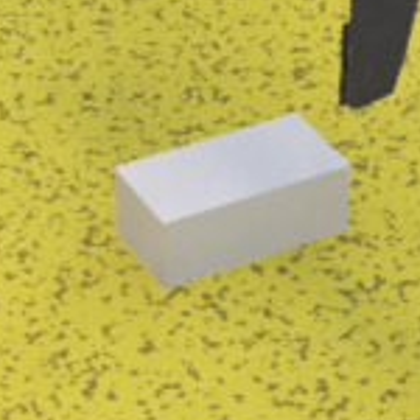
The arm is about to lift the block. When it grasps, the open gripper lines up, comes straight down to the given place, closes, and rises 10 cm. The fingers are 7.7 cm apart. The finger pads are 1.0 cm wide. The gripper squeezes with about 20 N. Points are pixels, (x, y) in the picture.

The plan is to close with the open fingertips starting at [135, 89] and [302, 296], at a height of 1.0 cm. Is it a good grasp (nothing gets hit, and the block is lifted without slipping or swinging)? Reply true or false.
true
